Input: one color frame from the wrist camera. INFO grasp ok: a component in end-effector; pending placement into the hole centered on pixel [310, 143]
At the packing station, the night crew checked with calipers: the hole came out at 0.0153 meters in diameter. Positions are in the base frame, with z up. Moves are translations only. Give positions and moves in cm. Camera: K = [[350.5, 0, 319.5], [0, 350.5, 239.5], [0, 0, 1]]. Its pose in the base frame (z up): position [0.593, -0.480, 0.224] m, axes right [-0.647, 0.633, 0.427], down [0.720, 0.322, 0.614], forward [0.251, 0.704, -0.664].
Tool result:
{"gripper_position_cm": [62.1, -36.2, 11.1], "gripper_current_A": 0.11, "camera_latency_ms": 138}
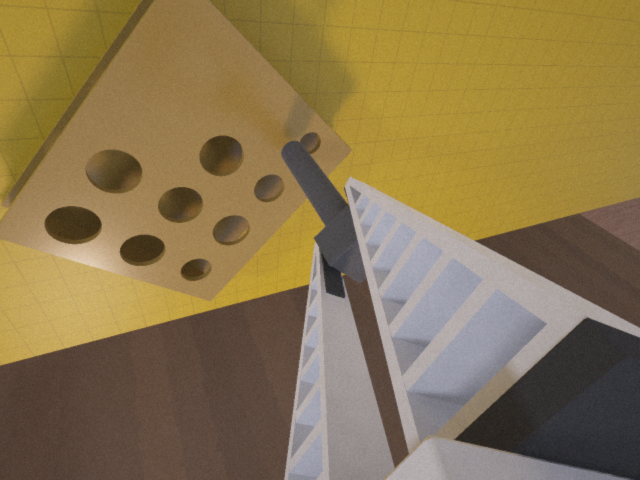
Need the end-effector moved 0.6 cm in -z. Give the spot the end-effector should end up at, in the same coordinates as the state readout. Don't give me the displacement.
[62.1, -36.2, 10.5]
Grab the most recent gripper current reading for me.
0.11 A
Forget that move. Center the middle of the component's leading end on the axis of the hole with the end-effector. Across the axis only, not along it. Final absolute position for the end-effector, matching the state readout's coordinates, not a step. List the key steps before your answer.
Now at [62.1, -36.2, 11.1]
Move by [-1.0, 1.3, 0.0]
x: 62.1 - 1.0 = 61.1
y: -36.2 + 1.3 = -34.9
z: 11.1 + 0.0 = 11.1
Final answer: [61.1, -34.9, 11.1]
